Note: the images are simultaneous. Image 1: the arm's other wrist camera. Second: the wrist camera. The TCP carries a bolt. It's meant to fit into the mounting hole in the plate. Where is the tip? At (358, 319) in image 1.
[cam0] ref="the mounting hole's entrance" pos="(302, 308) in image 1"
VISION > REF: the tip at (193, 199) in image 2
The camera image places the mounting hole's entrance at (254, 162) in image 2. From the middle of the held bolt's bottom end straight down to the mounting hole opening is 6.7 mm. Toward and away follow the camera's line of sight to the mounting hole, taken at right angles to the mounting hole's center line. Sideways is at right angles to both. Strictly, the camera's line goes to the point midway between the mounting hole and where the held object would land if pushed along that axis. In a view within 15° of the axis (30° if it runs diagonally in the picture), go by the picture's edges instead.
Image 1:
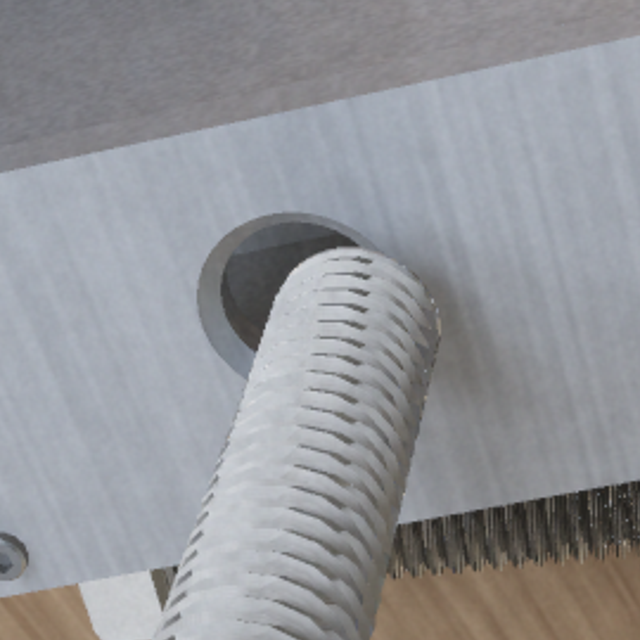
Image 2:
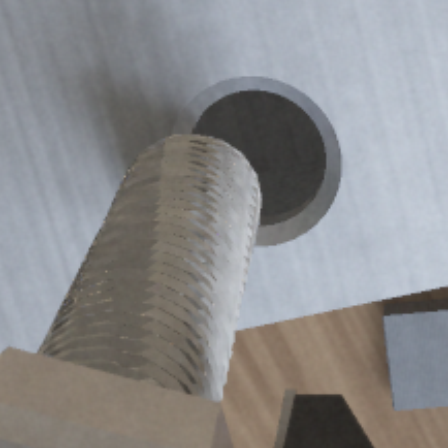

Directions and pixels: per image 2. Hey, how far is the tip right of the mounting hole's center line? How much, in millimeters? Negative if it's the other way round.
-4.2
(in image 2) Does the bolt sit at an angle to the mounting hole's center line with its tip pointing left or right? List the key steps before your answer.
Tip at (193, 199)
50 mm back along its center line: (138, 353)
If it were straight, that would be at (107, 347)
The difference has a component of 30.0 px right
At about 11.6 px/mm, that's 30.0 / 11.6 = 2.6 mm
Its rear end leans asin(2.6 / 50) = 3° that way, so its tip points left
Answer: Left
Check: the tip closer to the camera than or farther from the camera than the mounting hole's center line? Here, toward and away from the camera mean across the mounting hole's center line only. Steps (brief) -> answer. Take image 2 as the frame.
Image 2: tip at (193, 199), mounting hole at (254, 162)
Image 1: tip at (358, 319), mounting hole at (302, 308)
Let g be the gap along the axis, d the offset away from image 2's camera, and s the offset to the right in image 2
s ≈ -4.2 mm
In image 2 it looks 6.8 mm out along the axis: 0.27 g + 0.96 d + 0.04 s = 6.8
In image 1 it looks -0.3 mm out along the axis: 0.5 g - 0.84 d - 0.2 s = -0.3
Solving: g = 6.7 mm, d = 5.4 mm
Answer: Farther
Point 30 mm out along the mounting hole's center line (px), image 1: (263, 481)
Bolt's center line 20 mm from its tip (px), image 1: (325, 433)
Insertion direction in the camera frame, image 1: [0.00, -0.65, 0.76]
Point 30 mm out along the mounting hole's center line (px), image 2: (219, 234)
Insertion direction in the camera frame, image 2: [0.00, -0.36, 0.93]
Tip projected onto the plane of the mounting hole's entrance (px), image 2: (201, 184)
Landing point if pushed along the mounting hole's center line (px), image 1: (365, 285)
